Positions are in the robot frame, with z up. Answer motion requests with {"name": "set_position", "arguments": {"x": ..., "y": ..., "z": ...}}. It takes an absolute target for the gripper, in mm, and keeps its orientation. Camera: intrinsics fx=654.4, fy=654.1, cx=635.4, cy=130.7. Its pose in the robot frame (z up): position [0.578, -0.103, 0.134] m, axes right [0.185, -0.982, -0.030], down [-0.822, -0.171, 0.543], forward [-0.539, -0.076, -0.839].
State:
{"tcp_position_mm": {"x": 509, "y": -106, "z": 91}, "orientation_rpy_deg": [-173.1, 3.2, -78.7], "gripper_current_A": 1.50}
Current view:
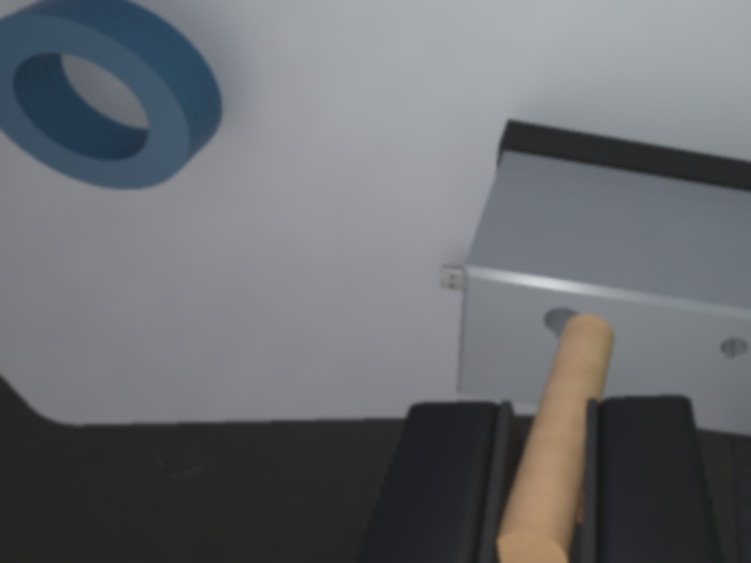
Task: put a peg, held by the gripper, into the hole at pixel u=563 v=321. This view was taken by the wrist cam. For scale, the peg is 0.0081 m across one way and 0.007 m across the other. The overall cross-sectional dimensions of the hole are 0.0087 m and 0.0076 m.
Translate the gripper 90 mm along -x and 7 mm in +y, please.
{"name": "set_position", "arguments": {"x": 419, "y": -99, "z": 91}}
